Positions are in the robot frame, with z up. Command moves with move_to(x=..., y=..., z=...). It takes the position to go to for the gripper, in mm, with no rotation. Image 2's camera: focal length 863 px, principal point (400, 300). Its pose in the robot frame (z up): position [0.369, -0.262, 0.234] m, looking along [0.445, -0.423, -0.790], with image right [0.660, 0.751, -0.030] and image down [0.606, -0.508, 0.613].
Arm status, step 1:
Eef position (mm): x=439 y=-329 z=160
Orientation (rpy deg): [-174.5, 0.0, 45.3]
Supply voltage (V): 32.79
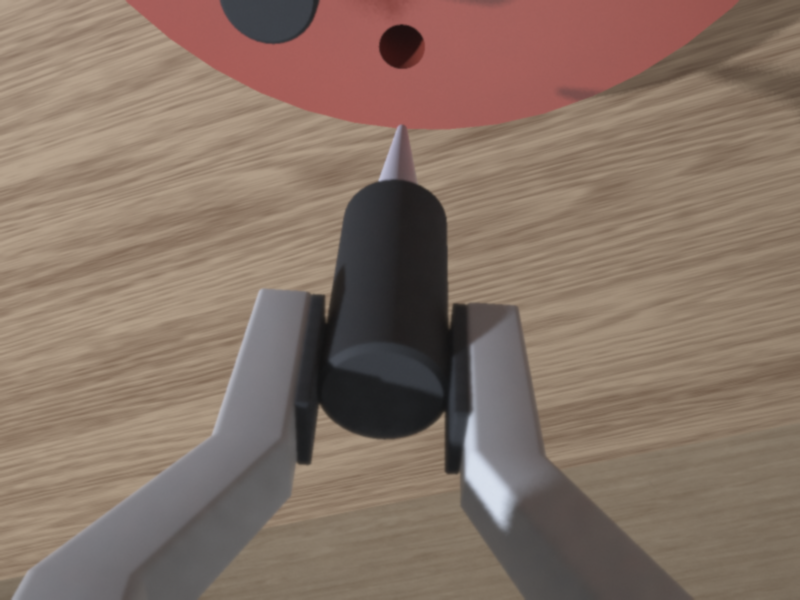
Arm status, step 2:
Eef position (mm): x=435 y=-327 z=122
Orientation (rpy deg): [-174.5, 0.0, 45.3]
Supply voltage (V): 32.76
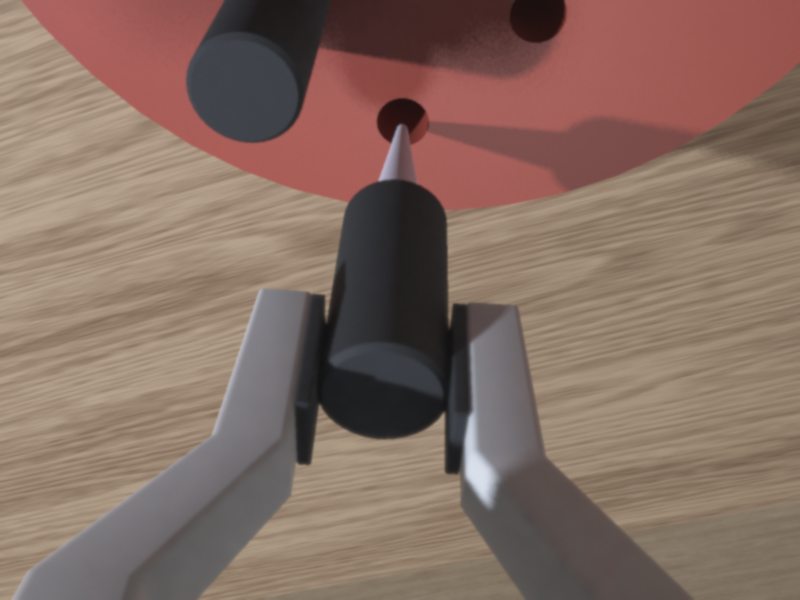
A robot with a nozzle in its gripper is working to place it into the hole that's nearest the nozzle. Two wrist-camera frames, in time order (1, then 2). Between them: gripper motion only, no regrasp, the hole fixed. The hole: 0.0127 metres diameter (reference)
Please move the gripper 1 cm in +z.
move_to(x=435, y=-327, z=132)

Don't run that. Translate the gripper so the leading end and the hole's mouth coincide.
move_to(x=435, y=-327, z=118)
